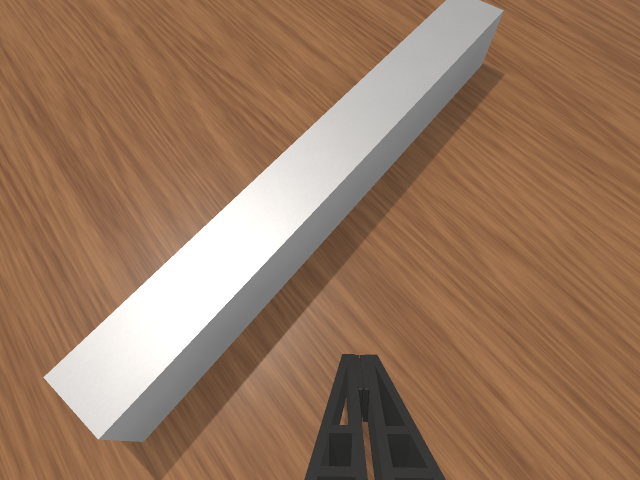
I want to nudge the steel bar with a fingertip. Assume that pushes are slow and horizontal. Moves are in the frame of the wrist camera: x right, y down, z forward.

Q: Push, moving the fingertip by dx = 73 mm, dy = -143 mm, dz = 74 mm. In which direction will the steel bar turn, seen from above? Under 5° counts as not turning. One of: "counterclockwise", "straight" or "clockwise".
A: straight
